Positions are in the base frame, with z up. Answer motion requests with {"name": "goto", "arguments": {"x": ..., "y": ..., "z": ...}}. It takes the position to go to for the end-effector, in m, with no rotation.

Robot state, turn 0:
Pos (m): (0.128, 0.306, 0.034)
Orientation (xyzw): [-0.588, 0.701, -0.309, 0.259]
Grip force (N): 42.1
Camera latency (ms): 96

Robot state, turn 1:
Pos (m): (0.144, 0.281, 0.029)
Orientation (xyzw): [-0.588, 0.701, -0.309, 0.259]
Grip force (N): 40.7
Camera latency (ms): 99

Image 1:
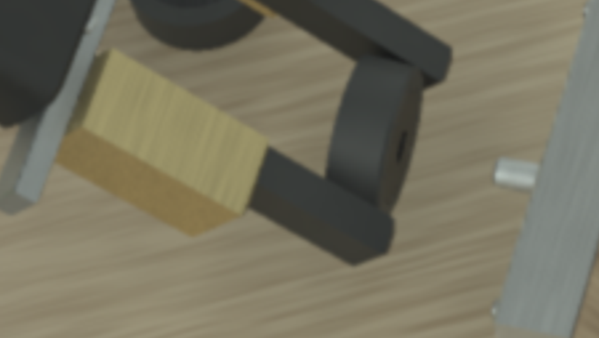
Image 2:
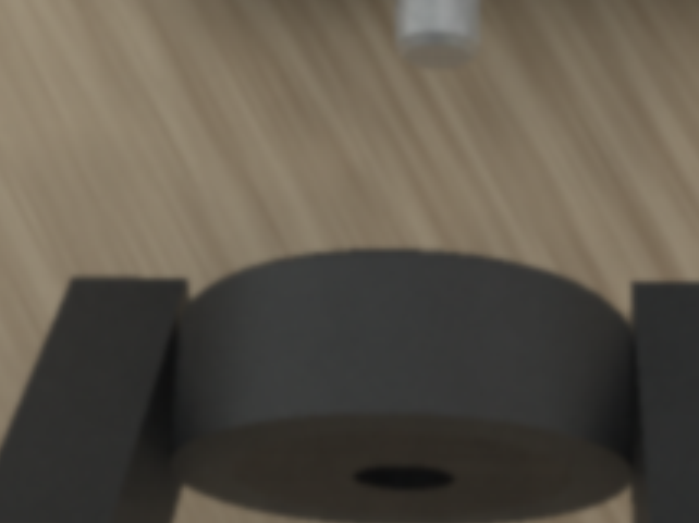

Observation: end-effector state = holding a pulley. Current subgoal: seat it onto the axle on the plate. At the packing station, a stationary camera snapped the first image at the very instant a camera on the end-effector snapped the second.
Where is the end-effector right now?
(0.144, 0.281, 0.029)
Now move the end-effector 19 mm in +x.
{"name": "goto", "arguments": {"x": 0.163, "y": 0.281, "z": 0.029}}
